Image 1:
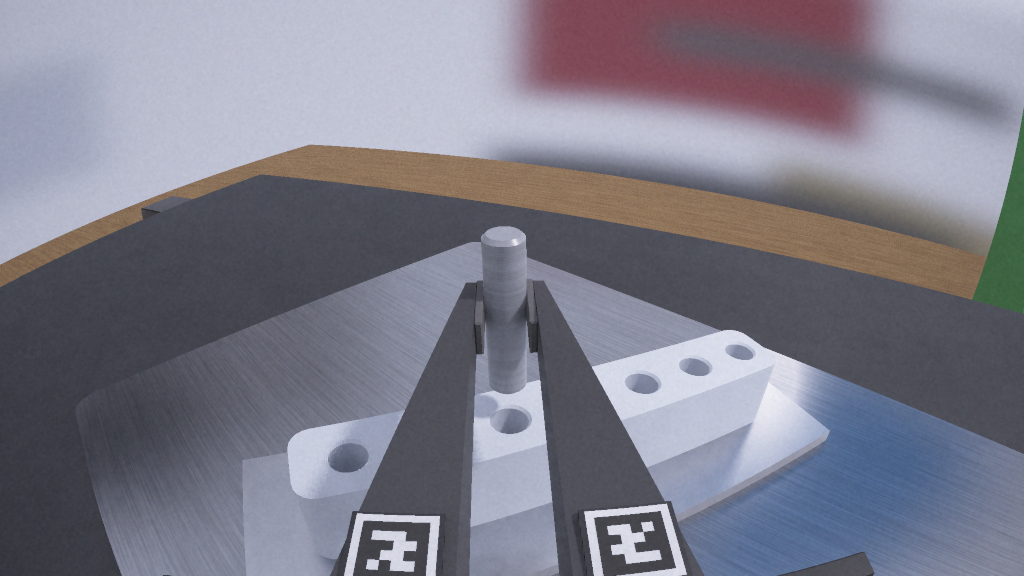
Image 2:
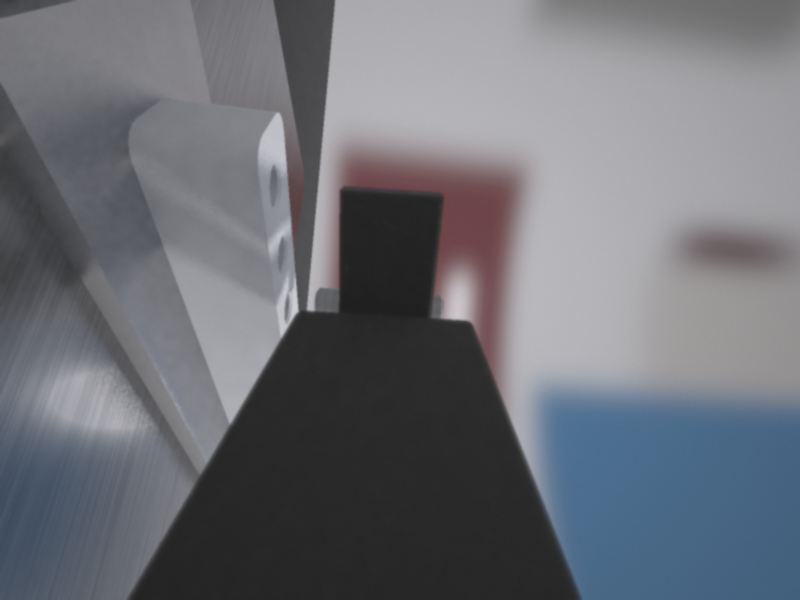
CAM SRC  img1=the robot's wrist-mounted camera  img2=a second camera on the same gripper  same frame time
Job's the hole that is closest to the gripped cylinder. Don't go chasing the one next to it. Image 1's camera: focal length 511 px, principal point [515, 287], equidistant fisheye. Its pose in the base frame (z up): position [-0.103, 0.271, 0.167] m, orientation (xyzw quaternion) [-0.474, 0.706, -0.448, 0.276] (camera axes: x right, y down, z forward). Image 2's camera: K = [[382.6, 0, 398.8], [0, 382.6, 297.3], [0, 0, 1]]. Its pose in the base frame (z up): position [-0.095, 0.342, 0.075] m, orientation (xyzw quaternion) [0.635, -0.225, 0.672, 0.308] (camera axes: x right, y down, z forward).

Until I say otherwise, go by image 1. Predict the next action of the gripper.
Tilt the gripped cylinder's back end 2.8° to the right and 3.1° away from the viewer, pivoting on its tip. Move the gripped cylinder 1.0 mm to the right and 5.4 mm toward the viewer. Then guide it straight in.
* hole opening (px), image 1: [509, 418]
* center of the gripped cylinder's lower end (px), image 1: [507, 384]
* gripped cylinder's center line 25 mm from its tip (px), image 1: [506, 327]
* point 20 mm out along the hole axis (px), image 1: [511, 375]
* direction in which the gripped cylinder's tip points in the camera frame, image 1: [0.01, 0.87, 0.49]
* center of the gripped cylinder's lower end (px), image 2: [316, 301]
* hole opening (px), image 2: [288, 306]
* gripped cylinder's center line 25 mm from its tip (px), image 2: [370, 305]
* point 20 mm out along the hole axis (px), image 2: [332, 309]
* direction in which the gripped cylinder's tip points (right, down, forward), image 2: [-1.00, -0.06, -0.03]
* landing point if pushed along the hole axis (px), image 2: [291, 299]
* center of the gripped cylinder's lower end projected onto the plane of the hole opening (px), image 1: [506, 409]
